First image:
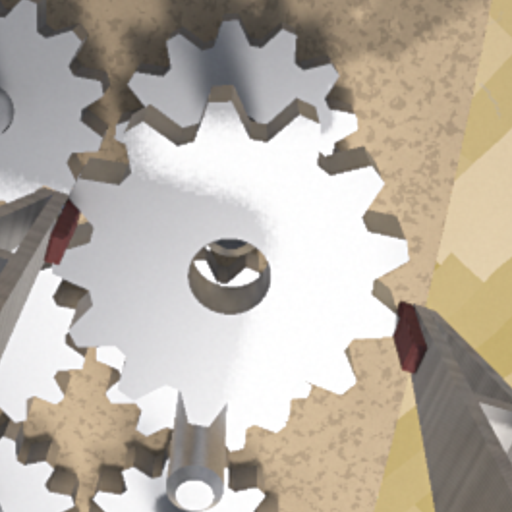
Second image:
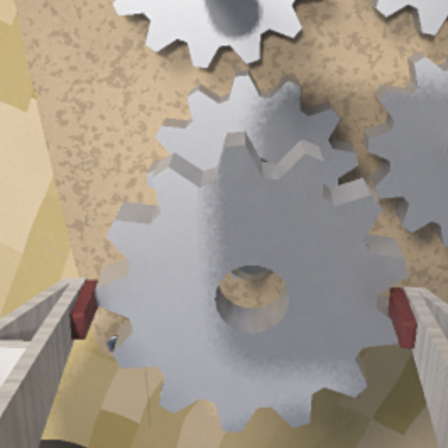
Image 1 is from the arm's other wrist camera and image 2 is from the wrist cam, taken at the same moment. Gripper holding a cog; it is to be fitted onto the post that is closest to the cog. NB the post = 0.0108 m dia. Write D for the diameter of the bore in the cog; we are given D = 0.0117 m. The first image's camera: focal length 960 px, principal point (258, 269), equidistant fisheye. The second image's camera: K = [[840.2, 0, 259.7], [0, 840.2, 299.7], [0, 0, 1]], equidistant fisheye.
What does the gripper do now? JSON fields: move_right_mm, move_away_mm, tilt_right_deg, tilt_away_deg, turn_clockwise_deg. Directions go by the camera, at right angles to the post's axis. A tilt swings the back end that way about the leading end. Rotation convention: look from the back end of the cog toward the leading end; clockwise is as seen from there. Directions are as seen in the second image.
{"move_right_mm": 0.1, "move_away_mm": -0.2, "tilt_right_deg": 0, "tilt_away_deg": 0, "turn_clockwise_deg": 0}
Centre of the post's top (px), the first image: (231, 229)
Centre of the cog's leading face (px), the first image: (231, 250)
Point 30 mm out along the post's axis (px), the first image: (226, 316)
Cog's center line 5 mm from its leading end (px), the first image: (230, 263)
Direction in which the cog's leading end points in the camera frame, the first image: [0.00, -0.41, 0.91]
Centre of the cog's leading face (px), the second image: (252, 276)
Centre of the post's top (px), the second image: (252, 256)
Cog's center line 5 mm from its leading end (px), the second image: (252, 288)
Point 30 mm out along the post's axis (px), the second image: (252, 331)
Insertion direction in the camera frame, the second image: [-0.01, -0.41, 0.91]
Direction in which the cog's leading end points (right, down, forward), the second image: [-0.01, -0.40, 0.92]
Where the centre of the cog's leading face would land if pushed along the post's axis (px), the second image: (252, 257)
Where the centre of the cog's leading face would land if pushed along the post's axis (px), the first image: (232, 228)
